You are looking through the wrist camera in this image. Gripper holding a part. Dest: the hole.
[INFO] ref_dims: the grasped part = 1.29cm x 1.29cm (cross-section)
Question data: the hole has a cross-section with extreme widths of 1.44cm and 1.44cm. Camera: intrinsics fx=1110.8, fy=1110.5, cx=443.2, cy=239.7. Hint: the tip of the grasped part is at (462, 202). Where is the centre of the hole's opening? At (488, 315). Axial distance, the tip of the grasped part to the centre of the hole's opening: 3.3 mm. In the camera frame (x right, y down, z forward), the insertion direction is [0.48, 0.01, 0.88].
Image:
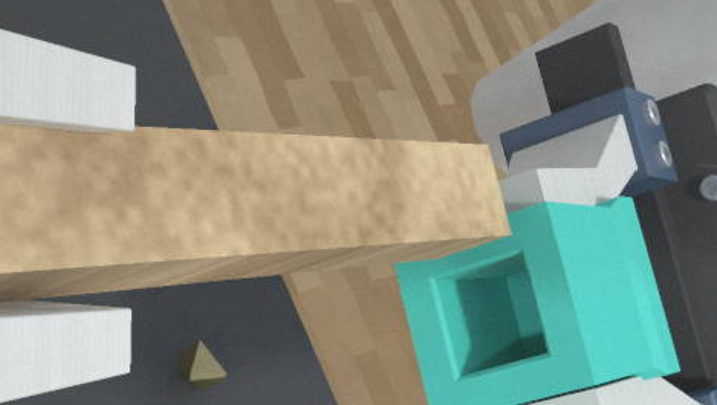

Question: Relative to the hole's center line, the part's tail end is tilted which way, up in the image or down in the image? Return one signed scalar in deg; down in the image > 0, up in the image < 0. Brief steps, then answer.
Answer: Tip at (462, 202)
50 mm back along its center line: (193, 210)
If it were straight, that would be at (229, 183)
The difference has a component of 24.8 px down in the image
At about 9.83 px/mm, that's 24.8 / 9.83 = 2.5 mm
Its tail end leans asin(2.5 / 50) = 3° that way, so its tip points up in the image
Final answer: 3
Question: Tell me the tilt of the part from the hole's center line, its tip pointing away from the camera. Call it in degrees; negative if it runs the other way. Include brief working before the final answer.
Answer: If it were straight, the part would be seen about 28° from end-on
It's seen about 34° from end-on
Its tail end leans 34 - 28 = 6° away from the camera, so its tip points towards the camera
Final answer: -6
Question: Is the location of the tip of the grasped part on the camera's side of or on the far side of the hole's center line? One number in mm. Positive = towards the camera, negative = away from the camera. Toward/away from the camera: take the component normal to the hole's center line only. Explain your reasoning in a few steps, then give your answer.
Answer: Tip at (462, 202), hole at (488, 315)
Gap along the axis ≈ 3.3 mm
Pushed straight in, it lands at (473, 203)
Its miss has a component of 13.4 px away from the camera
Scale that way ≈ 6.28 px/mm
Offset = 13.4 / 6.28 = 2.1 mm
Final answer: -2.1
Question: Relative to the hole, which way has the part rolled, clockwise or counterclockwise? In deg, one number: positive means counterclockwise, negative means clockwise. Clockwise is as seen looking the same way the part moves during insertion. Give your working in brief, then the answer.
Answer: Across its tip, its midline runs from (451, 159) to (473, 247)
Matched to the hole, that would run from (450, 159) to (474, 247)
So it's rolled about 1° clockwise
Final answer: -1
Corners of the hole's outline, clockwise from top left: (433, 280), (519, 253), (546, 353), (457, 376)
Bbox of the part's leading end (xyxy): [415, 144, 511, 259]
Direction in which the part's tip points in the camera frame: [0.57, -0.04, 0.82]
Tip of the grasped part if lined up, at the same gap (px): (477, 317)
